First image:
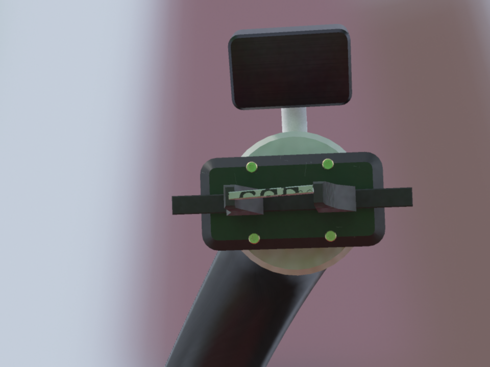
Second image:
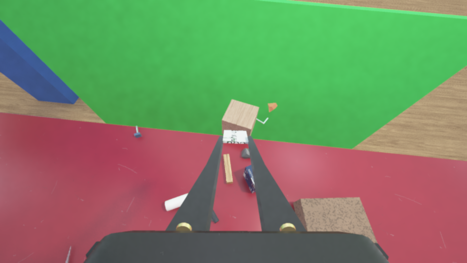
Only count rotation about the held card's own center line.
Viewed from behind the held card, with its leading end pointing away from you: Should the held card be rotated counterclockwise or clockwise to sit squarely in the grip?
counterclockwise
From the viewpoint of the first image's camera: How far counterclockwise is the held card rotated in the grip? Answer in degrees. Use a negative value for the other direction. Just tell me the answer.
3
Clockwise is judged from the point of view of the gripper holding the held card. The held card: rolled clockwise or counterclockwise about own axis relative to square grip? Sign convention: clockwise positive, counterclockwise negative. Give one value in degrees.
3
